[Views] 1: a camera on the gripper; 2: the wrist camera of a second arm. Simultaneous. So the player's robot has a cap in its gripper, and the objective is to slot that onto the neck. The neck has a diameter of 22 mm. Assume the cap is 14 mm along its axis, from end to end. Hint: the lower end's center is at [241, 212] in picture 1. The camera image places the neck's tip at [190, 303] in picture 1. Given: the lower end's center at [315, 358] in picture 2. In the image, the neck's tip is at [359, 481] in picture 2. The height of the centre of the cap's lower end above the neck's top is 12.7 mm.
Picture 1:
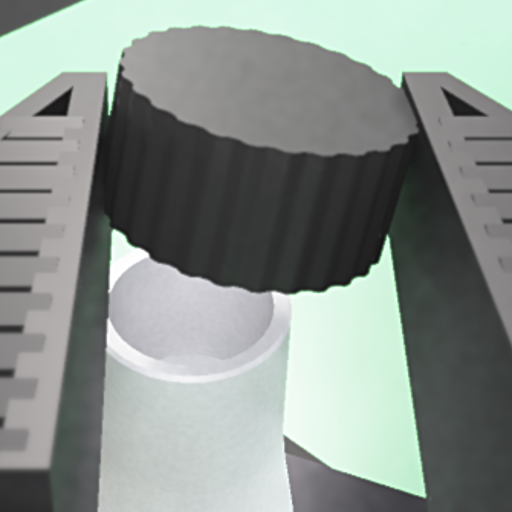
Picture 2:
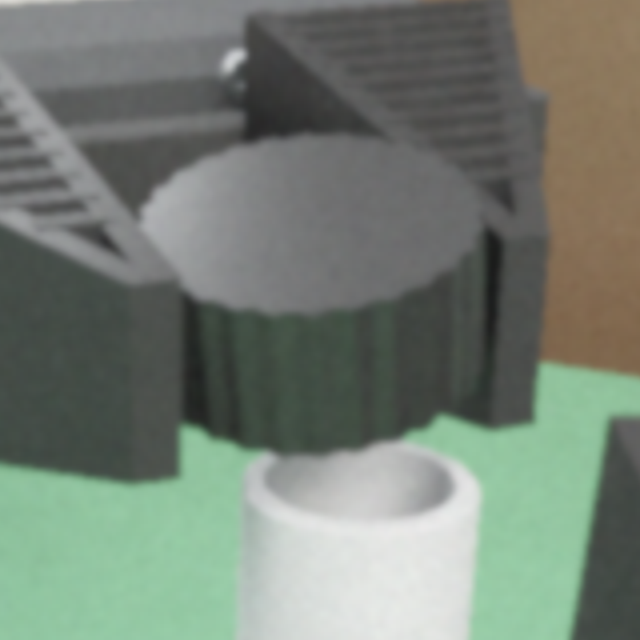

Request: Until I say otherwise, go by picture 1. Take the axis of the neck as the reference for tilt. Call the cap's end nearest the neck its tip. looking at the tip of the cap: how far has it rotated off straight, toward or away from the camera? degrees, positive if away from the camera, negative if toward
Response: -11°

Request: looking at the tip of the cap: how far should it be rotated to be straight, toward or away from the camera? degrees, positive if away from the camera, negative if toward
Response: +11°

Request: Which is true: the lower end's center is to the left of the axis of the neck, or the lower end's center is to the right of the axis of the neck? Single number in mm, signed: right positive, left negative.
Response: 5.1
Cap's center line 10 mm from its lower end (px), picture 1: [261, 124]
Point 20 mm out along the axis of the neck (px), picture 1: [191, 154]
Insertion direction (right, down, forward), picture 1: [0.00, 0.79, 0.61]
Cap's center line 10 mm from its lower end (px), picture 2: [311, 262]
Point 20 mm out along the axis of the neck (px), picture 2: [371, 273]
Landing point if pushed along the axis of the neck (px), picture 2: [310, 488]
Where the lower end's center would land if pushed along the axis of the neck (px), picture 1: [237, 303]

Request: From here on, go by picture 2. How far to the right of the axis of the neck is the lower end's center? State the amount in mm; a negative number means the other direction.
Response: -4.5

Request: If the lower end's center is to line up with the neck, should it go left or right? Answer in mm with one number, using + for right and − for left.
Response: 4.5

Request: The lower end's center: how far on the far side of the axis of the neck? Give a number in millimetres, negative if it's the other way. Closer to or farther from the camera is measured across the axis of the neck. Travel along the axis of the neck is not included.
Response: -2.3

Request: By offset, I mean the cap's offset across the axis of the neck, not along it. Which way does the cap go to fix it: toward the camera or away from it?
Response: Away from the camera, 2.3 mm.

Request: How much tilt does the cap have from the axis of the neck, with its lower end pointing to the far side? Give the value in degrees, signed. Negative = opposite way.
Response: 14

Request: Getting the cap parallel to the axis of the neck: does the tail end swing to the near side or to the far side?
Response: Far side
